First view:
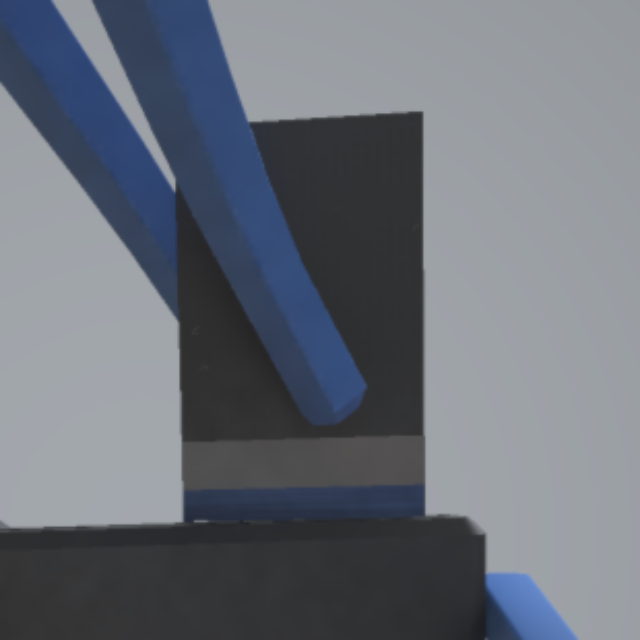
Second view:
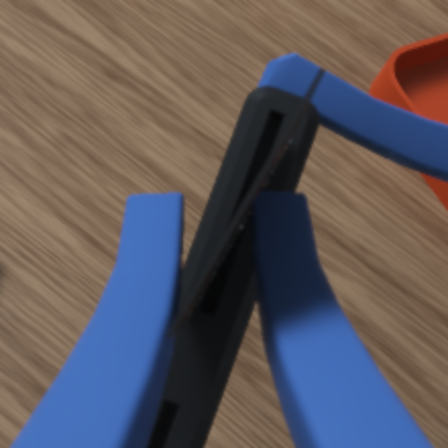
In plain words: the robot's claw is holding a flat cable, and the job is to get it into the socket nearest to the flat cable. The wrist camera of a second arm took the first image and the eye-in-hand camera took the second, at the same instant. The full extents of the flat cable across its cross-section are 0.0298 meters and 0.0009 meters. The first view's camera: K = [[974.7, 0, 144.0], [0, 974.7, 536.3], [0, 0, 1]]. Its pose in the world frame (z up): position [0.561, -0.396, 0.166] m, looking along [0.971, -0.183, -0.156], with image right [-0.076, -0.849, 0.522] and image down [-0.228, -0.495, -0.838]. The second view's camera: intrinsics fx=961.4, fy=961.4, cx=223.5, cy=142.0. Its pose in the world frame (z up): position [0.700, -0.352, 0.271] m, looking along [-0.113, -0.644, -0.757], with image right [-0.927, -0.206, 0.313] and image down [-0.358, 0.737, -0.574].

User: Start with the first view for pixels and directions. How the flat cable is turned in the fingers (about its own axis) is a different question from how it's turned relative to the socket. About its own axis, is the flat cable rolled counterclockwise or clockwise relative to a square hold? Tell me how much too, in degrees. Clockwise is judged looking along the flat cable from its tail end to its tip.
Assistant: 31° clockwise
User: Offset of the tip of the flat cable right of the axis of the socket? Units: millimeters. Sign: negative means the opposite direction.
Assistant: -2.5
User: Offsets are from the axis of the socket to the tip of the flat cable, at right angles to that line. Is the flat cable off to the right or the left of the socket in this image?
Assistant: The left
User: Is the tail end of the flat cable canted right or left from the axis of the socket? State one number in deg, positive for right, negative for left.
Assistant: 0
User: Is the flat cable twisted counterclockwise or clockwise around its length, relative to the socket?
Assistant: clockwise
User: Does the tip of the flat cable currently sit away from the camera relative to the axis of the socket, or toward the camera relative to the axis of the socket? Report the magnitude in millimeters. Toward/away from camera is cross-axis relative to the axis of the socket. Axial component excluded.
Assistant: 0.7 mm toward
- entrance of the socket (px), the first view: [322, 519]
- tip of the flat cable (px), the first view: [302, 519]
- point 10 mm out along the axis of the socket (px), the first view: [321, 439]
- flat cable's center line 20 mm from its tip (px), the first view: [300, 357]
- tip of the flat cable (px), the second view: [237, 228]
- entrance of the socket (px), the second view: [242, 211]
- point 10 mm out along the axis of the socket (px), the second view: [244, 206]
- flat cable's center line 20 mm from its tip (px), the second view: [240, 219]
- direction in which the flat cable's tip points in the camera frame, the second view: [-0.01, 0.14, 0.99]
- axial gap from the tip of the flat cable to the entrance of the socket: 0.2 mm
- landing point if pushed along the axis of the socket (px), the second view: [237, 228]
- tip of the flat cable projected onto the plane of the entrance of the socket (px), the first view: [302, 520]
